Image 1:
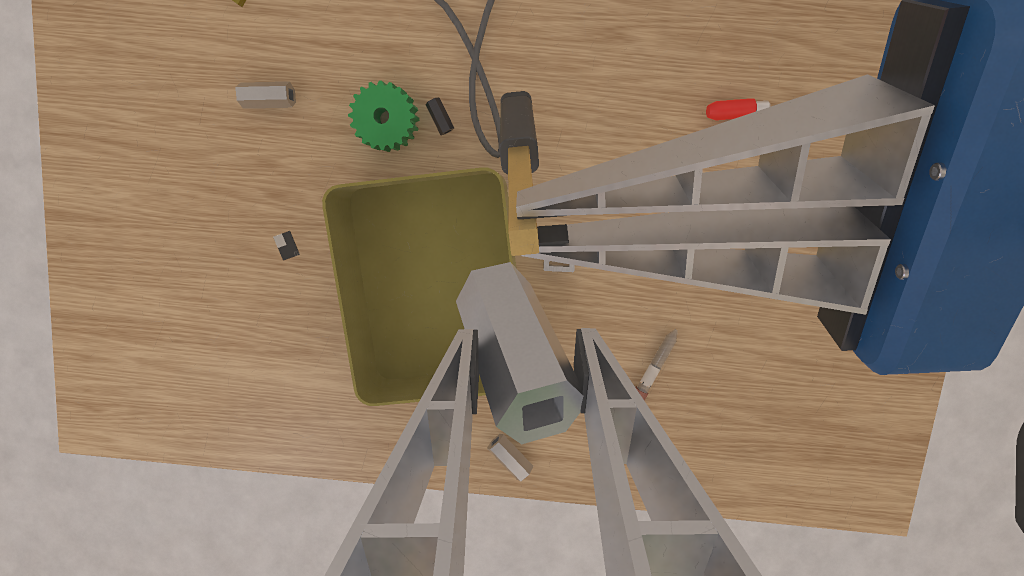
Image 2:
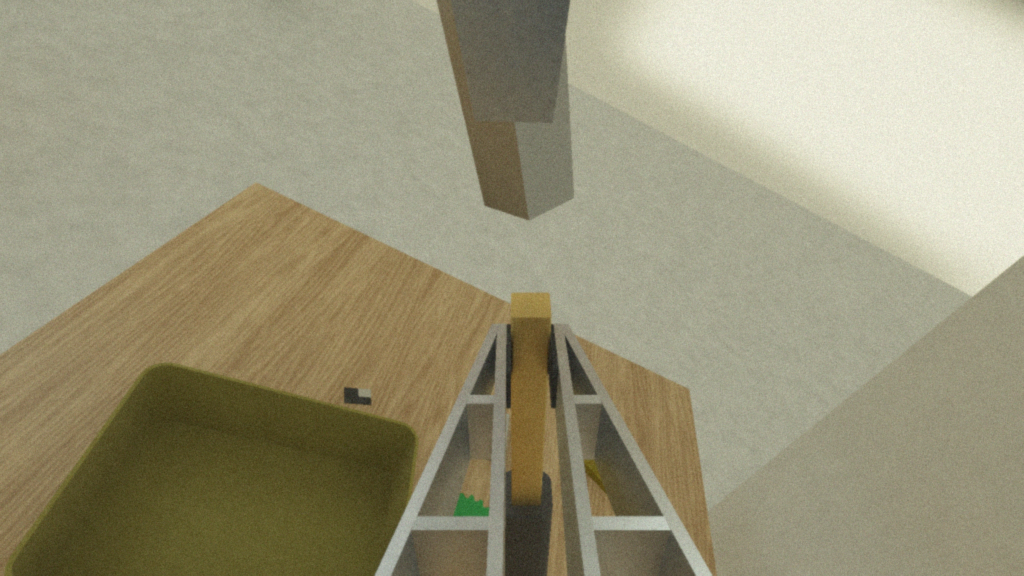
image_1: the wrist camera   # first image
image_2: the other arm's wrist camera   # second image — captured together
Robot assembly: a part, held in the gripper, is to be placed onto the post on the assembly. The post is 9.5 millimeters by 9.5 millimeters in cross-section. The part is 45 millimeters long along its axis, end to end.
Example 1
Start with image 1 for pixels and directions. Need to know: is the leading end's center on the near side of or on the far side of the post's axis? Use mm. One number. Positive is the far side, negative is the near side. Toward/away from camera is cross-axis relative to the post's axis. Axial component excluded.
1.7
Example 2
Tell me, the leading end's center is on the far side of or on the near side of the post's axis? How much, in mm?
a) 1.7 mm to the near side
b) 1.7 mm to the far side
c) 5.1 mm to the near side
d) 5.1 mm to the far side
b
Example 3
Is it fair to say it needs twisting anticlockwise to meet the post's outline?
Yes
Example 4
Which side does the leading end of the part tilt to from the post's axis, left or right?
left
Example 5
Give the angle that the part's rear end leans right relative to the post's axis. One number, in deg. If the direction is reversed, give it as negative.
16
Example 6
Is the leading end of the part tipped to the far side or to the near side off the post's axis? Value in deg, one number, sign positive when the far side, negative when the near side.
-6
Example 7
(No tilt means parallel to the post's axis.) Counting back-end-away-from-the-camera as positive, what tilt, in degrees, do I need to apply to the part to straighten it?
-6 degrees
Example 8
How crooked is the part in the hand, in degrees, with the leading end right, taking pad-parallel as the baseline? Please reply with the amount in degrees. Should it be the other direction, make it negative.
-16
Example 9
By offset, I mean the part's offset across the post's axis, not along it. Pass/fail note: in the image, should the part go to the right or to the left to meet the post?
To the right
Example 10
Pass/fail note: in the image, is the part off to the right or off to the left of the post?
Off to the left
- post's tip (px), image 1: (524, 242)
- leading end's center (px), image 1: (493, 291)
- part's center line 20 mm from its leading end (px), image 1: (512, 338)
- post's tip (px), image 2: (530, 304)
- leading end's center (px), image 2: (528, 185)
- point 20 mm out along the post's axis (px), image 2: (532, 233)
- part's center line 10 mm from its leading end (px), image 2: (524, 149)
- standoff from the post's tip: 26.5 mm
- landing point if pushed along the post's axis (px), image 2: (526, 280)
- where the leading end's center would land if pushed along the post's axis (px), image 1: (495, 247)
